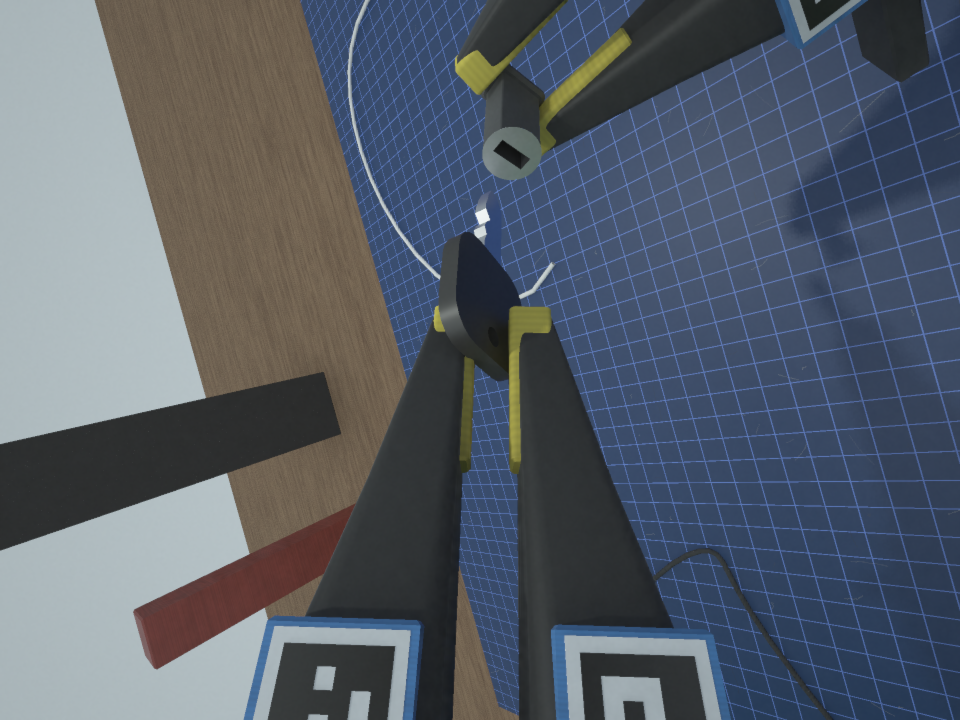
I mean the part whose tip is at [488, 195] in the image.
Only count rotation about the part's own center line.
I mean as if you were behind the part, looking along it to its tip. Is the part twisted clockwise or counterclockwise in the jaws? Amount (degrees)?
31° counterclockwise
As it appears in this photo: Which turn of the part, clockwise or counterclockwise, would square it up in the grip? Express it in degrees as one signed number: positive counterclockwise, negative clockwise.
-31
